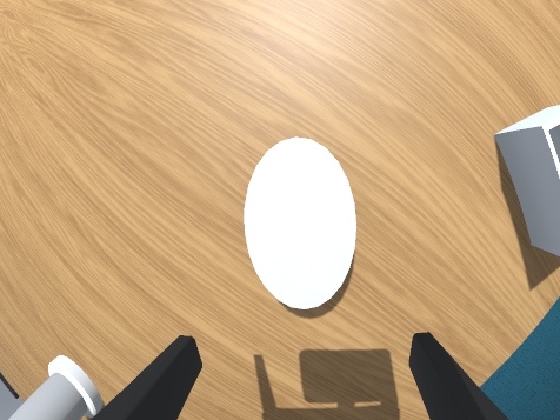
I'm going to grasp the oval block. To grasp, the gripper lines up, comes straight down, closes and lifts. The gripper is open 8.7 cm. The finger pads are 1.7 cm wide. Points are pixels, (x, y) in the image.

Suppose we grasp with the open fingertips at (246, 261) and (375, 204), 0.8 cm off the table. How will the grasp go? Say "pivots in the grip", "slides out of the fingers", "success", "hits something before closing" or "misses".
success
